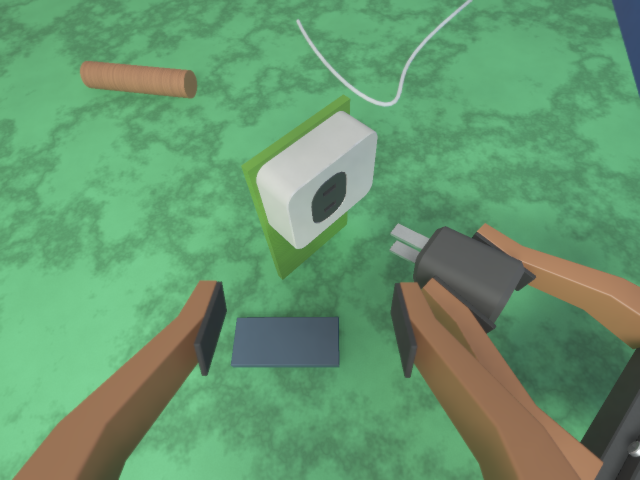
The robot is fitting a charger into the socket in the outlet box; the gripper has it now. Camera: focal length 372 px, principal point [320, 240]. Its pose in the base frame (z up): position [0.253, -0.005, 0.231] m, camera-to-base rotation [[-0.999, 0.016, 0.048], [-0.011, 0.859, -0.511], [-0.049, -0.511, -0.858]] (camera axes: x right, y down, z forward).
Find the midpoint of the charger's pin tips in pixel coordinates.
[393, 237]

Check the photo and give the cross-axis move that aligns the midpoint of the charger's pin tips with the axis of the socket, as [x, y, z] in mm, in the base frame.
[3.3, 3.2, 0.2]

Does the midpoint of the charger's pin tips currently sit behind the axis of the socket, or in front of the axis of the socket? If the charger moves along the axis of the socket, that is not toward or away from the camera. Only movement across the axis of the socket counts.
Behind

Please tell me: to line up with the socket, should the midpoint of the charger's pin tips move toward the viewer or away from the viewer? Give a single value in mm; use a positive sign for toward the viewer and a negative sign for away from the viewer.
2.3

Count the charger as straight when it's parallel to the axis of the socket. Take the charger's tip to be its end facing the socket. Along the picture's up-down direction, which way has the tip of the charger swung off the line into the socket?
Downward

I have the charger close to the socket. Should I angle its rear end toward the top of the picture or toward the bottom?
Bottom

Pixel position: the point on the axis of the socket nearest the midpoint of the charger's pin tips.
[386, 243]

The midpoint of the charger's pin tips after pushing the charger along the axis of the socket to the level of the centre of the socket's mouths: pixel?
[336, 193]

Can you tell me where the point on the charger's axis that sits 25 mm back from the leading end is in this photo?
[444, 263]

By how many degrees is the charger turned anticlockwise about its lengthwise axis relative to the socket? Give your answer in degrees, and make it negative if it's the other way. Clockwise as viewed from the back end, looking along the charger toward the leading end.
-1.4

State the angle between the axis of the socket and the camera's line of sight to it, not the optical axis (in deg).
63.7°

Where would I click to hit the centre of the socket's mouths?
[329, 198]

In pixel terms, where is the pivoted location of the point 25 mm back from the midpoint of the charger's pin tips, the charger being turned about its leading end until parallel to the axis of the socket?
[438, 272]

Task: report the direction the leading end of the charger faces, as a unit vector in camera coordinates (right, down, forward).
[-0.78, -0.45, 0.44]

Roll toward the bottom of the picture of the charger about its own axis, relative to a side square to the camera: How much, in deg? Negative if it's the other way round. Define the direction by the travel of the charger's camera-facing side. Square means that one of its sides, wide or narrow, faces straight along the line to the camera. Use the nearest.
-32.9
